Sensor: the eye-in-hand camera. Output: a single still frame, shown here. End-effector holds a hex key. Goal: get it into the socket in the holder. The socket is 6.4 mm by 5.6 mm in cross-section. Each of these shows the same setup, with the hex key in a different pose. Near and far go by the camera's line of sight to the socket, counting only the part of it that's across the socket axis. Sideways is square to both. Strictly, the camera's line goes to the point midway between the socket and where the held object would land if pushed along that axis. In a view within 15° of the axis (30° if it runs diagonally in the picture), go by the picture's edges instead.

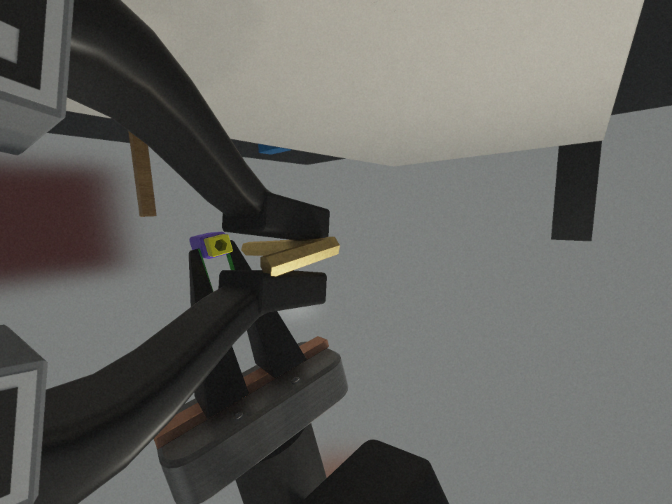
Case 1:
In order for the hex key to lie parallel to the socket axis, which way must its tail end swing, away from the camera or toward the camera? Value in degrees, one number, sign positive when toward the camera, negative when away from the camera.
2
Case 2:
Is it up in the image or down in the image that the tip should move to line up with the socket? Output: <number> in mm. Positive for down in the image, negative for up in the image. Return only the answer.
-1.1
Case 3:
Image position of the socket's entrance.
[220, 245]
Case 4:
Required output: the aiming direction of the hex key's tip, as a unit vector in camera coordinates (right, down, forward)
[-0.64, -0.01, 0.77]

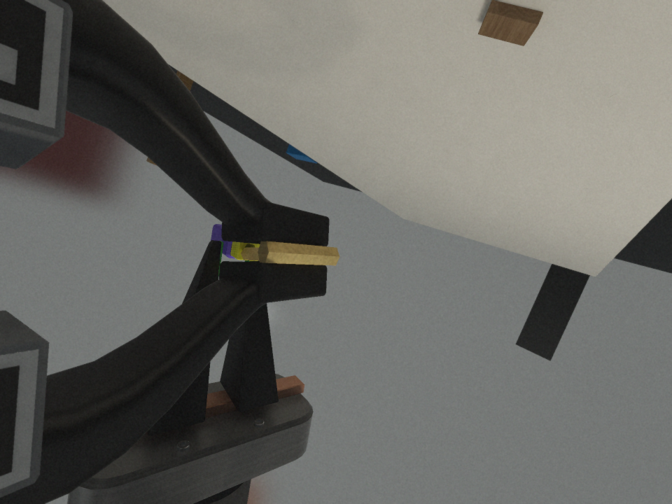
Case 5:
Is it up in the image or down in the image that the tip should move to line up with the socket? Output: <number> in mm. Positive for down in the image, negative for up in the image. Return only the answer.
-1.9
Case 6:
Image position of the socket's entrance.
[249, 250]
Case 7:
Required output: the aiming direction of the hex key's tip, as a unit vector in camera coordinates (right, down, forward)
[-0.64, -0.01, 0.77]

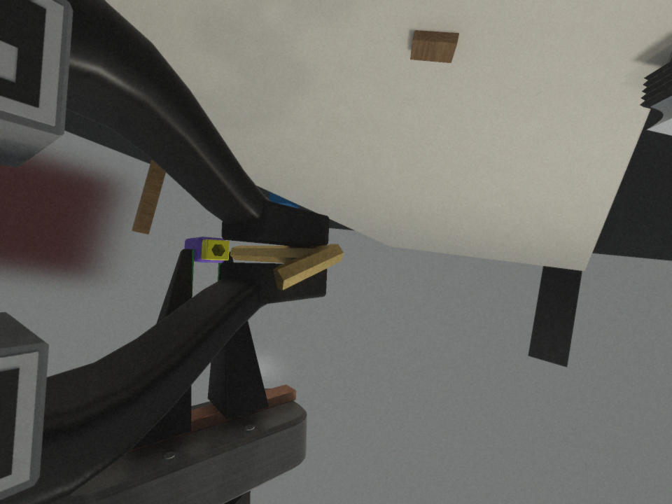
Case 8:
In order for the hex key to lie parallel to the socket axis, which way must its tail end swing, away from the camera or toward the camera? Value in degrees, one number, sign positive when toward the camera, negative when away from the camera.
7
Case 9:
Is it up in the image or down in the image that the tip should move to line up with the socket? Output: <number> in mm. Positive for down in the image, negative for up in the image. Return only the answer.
-1.2
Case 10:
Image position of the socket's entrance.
[218, 250]
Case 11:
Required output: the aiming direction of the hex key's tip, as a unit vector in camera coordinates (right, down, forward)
[-0.73, -0.01, 0.69]

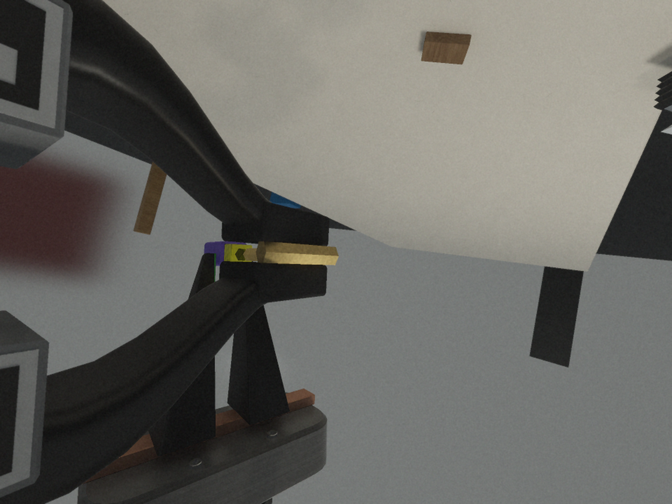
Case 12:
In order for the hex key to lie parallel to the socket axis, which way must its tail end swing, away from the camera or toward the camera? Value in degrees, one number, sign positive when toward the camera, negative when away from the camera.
-2
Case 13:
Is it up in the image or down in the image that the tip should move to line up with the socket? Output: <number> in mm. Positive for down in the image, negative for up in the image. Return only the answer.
0.1
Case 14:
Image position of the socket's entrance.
[241, 254]
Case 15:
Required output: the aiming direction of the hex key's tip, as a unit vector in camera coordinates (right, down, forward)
[-0.62, 0.00, 0.78]

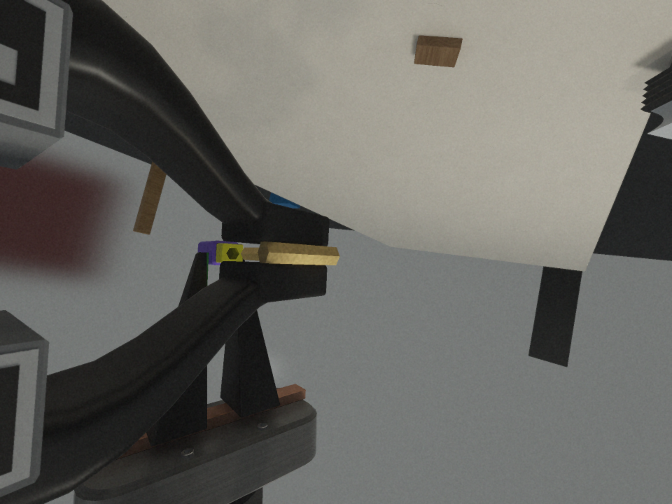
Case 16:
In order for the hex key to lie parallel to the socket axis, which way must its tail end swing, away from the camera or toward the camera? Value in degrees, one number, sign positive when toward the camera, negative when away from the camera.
0
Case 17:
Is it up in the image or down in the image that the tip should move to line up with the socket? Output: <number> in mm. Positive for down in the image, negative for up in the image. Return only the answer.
0.0
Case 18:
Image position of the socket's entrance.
[232, 253]
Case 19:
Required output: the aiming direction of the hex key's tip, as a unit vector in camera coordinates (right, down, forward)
[-0.64, -0.01, 0.77]

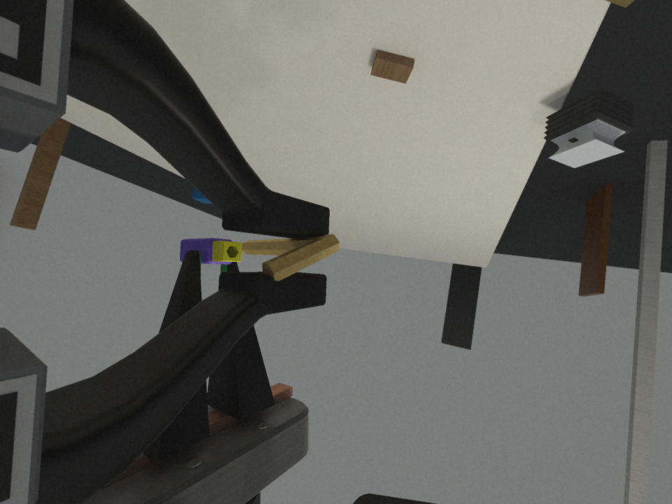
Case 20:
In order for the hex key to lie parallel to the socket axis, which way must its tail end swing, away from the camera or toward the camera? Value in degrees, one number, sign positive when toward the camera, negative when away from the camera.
-14
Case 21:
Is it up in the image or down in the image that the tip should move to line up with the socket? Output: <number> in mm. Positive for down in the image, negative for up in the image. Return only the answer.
1.9
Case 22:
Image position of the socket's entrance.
[232, 251]
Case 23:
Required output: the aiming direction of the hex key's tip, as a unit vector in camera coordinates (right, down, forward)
[-0.64, -0.01, 0.77]

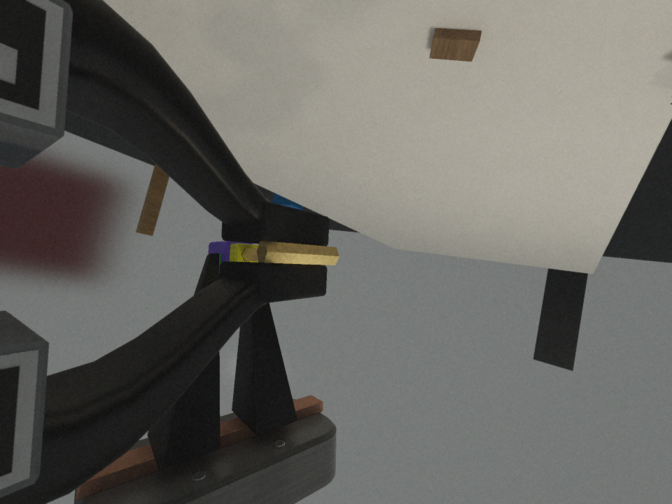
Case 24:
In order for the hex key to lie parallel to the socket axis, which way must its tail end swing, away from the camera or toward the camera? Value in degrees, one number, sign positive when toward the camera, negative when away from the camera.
0
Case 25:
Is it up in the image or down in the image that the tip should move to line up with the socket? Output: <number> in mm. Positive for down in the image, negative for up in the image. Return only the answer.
0.0
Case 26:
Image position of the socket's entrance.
[248, 254]
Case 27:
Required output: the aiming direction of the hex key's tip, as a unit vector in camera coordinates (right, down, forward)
[-0.63, 0.00, 0.78]

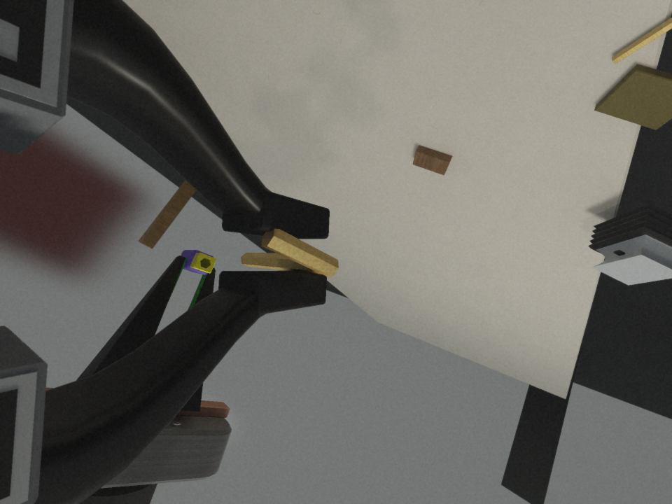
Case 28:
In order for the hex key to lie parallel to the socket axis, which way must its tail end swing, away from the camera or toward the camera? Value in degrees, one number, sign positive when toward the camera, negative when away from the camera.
0
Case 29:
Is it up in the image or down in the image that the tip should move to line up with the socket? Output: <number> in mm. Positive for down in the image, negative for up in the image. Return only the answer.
3.6
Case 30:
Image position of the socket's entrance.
[205, 263]
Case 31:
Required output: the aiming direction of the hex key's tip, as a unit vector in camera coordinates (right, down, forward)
[-0.64, -0.01, 0.77]
